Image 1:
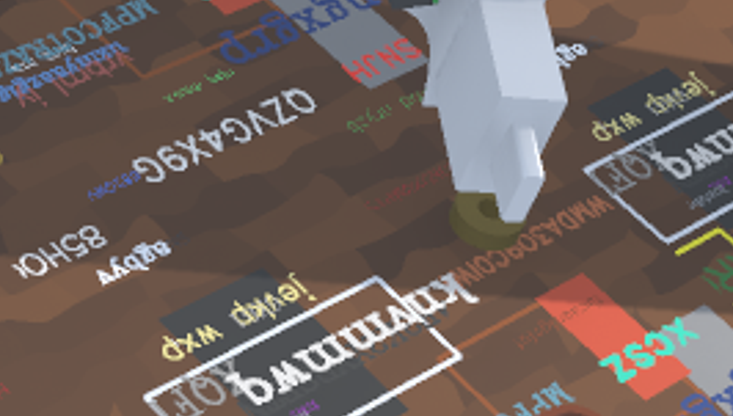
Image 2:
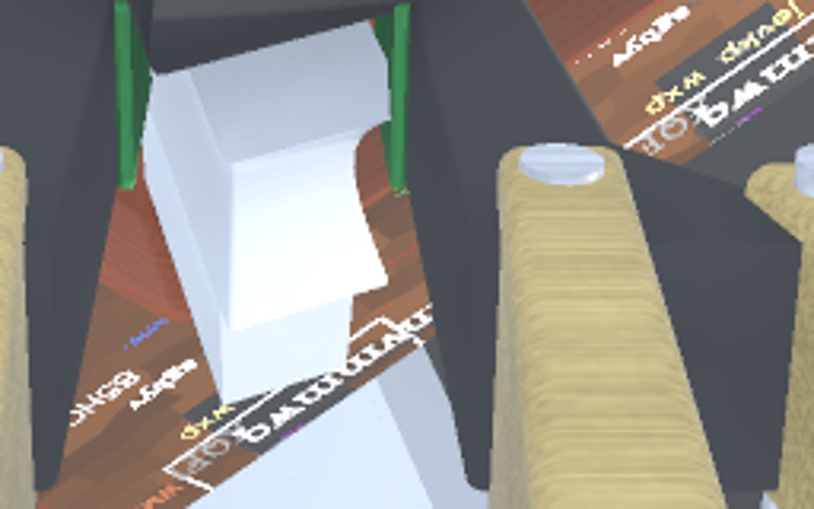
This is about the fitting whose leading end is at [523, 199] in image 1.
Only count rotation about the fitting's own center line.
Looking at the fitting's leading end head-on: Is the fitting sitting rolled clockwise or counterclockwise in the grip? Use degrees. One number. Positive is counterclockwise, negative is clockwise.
-19
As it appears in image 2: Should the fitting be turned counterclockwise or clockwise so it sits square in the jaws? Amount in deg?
clockwise, 19°
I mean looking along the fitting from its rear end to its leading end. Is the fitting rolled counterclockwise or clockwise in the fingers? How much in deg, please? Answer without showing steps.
counterclockwise, 19°
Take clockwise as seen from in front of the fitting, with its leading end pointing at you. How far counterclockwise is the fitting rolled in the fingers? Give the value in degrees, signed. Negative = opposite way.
-19
